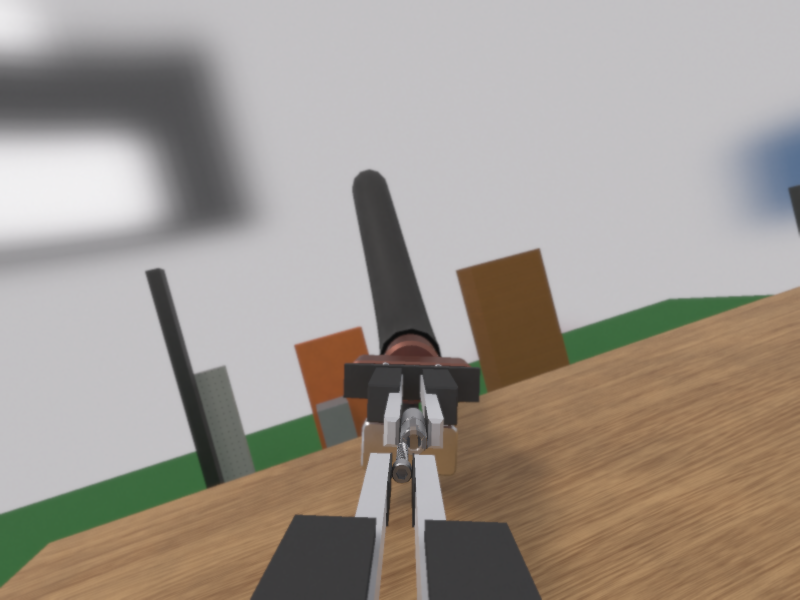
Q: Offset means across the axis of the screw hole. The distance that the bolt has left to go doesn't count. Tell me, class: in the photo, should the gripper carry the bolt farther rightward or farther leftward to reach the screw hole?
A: It should carry it farther rightward.
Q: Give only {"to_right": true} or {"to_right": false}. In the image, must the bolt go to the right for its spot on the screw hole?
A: {"to_right": true}
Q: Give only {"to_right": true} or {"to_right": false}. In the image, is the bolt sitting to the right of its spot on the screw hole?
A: {"to_right": false}
